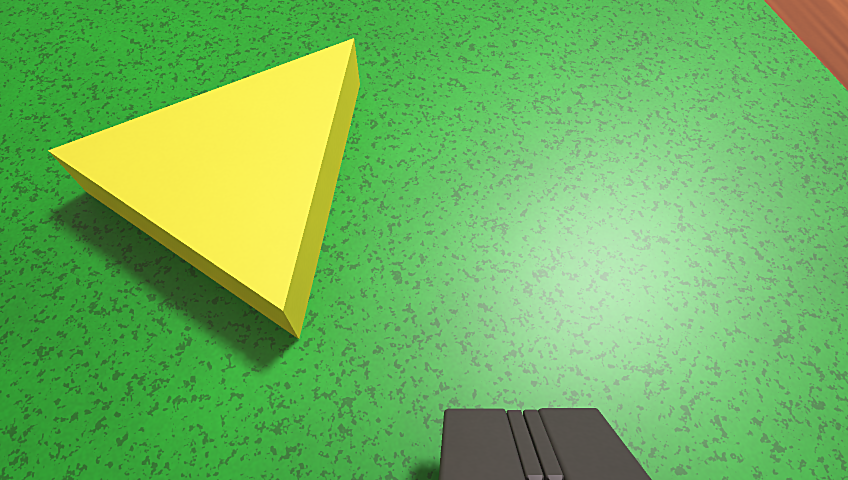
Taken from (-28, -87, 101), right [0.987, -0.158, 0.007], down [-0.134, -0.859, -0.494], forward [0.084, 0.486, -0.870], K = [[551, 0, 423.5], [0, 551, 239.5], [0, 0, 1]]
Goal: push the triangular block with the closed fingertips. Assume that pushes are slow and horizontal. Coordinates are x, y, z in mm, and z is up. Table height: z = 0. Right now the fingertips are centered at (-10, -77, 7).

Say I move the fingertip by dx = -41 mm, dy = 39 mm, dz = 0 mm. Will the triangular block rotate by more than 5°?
Yes.

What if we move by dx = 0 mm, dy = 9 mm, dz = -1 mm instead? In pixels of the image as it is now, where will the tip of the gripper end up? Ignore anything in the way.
(505, 403)

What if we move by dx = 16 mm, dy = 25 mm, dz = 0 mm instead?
(568, 300)

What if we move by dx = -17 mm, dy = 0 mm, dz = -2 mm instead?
(415, 478)
